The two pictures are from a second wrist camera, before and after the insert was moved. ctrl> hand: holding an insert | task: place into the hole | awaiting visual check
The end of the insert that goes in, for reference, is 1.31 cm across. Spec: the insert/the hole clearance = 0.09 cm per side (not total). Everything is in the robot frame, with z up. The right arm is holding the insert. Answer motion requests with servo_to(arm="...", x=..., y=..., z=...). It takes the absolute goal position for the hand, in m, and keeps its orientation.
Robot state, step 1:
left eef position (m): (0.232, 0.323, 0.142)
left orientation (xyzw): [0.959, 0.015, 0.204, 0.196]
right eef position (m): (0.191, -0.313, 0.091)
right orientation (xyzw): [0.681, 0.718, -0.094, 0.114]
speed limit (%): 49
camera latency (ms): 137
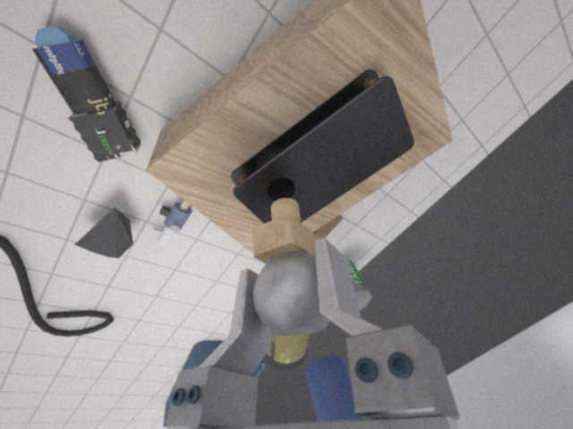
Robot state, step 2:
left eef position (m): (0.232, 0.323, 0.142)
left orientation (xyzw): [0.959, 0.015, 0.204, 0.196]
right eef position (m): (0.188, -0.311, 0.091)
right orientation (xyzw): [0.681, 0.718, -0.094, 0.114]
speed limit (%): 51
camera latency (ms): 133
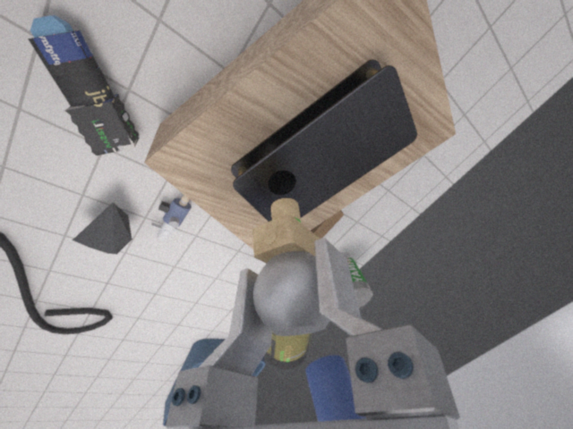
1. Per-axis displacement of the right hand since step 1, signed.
(-0.003, 0.002, 0.000)
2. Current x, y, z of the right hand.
(0.188, -0.311, 0.091)
